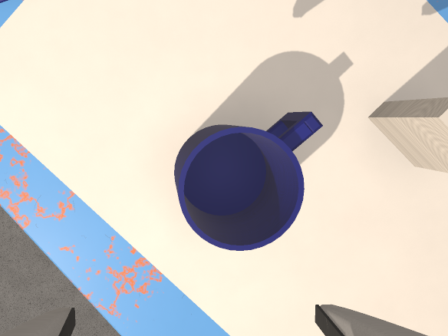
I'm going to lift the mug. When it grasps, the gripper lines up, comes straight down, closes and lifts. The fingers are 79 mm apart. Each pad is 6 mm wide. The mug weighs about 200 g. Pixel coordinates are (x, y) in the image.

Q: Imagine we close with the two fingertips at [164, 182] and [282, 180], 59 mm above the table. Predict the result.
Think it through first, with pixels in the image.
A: Way in: a finger hits the mug at [297, 182].
Answer: A finger hits the mug on the way in.
